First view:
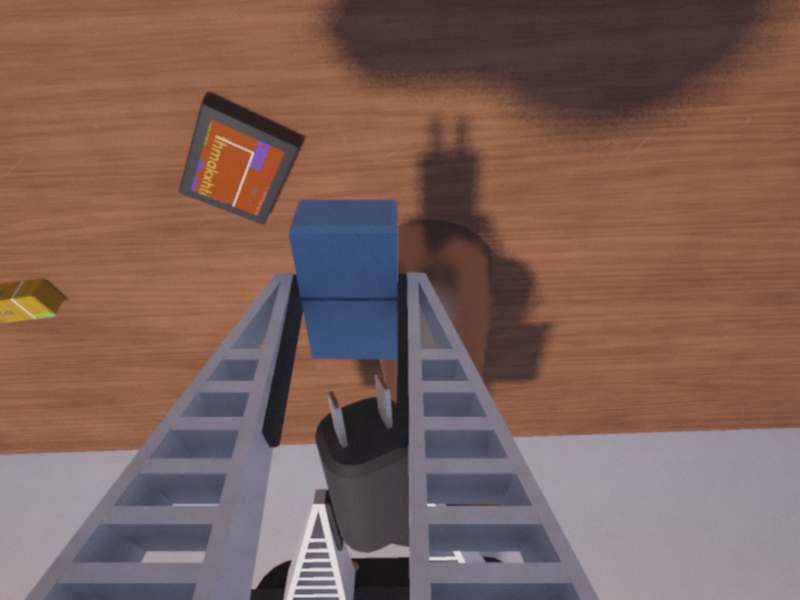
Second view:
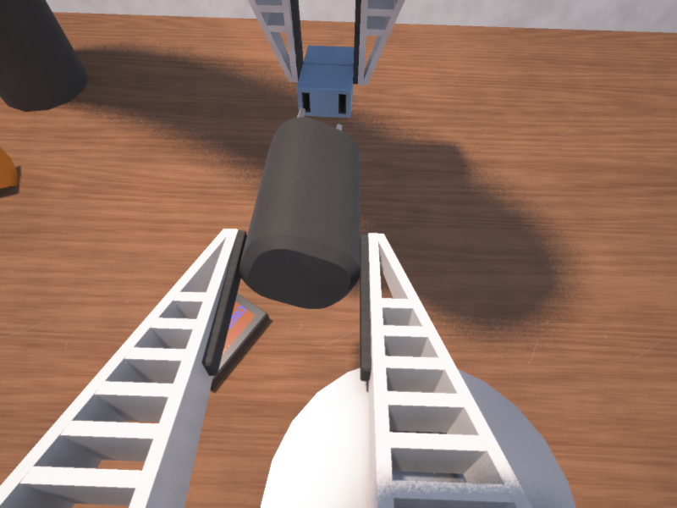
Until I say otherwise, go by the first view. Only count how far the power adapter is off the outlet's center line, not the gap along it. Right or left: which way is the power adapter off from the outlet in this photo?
It's off to the left.
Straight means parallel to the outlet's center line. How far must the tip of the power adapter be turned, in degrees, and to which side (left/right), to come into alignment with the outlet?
2 degrees, right
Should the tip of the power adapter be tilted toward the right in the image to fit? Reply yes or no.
yes
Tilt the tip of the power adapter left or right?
Right
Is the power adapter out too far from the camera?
No
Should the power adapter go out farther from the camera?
Yes
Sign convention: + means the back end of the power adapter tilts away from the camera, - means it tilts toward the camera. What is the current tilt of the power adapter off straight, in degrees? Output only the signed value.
-2
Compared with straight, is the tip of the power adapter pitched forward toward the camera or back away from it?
The tip is pitched back away from the camera.
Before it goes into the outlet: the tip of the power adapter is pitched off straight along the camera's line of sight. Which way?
Away from the lens
